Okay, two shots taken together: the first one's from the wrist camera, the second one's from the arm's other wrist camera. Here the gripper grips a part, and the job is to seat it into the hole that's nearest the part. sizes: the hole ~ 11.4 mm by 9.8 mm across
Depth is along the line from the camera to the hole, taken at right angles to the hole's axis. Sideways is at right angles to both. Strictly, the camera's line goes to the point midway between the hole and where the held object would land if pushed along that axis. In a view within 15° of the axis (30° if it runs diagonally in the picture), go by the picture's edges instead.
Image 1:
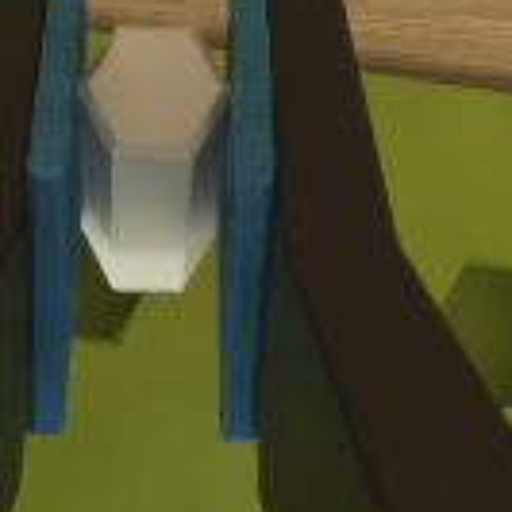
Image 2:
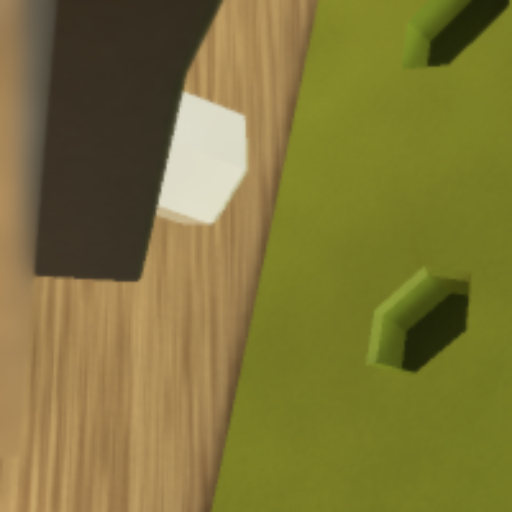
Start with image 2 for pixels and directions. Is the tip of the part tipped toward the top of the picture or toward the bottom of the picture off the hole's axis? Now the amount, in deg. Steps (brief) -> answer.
Tip at (218, 173)
10 mm back along its center line: (118, 136)
If it were straight, that would be at (130, 109)
The difference has a component of 29.3 px toward the bottom of the picture
At about 12.31 px/mm, that's 29.3 / 12.31 = 2.4 mm
Its back end leans asin(2.4 / 10) = 14° that way, so its tip points toward the top of the picture
Final answer: Up, 14 degrees

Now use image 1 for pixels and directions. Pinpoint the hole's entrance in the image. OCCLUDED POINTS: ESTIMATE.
(94, 280)

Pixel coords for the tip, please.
(149, 234)

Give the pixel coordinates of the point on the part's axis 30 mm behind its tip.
(154, 90)

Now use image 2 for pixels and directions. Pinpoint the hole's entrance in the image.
(417, 319)

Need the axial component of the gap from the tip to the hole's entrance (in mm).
25.8 mm

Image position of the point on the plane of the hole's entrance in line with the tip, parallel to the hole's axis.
(417, 320)

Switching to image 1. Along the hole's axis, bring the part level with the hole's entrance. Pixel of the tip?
(93, 280)

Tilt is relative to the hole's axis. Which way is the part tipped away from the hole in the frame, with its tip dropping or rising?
dropping

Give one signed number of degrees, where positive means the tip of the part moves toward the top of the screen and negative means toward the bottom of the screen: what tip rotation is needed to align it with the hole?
9
